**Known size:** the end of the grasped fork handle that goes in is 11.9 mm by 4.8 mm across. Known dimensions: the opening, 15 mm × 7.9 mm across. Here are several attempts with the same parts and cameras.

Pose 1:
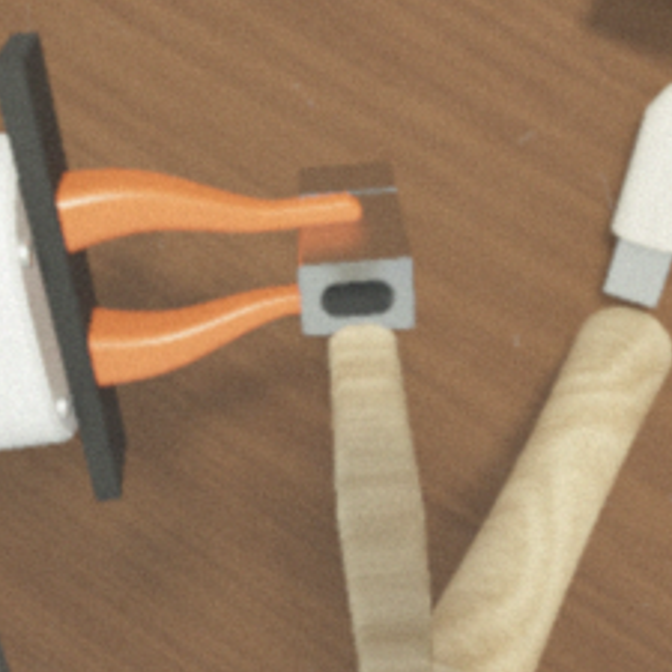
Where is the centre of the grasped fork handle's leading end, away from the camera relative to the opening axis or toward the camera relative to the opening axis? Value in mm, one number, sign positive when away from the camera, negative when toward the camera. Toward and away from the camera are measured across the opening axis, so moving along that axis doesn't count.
0
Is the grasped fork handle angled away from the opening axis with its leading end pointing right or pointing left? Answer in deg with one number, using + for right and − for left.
0
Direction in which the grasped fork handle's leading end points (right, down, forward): [-0.01, -0.51, 0.86]

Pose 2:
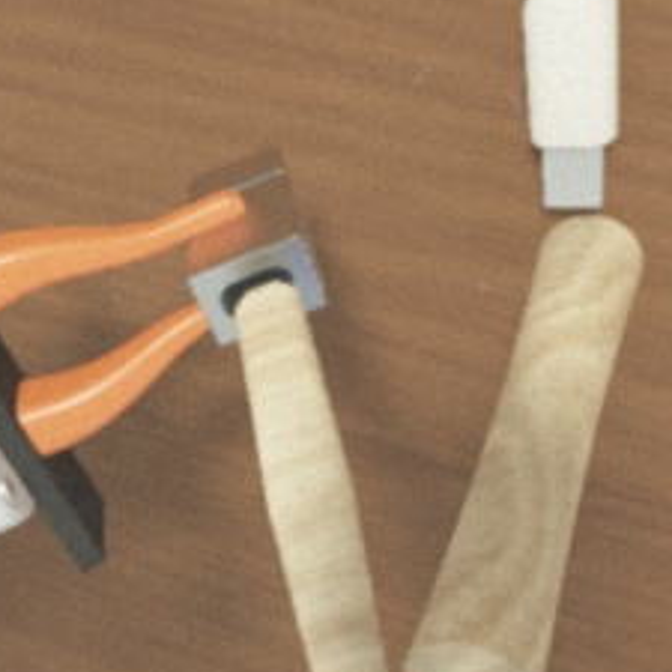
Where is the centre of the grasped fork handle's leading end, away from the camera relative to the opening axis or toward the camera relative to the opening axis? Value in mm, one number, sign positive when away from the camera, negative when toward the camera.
-3
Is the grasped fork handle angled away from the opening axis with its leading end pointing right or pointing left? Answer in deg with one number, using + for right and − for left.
-2
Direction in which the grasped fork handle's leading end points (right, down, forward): [-0.16, -0.58, 0.80]

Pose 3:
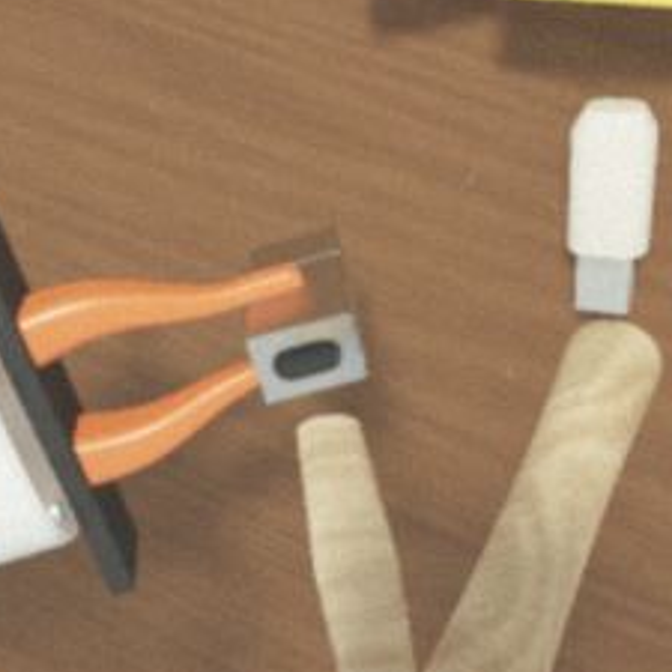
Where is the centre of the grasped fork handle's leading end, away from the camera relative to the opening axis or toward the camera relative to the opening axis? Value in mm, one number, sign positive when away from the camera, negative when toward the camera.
5
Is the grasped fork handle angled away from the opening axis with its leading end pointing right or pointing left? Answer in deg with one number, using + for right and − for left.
-2
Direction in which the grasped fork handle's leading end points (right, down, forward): [-0.07, -0.33, 0.94]
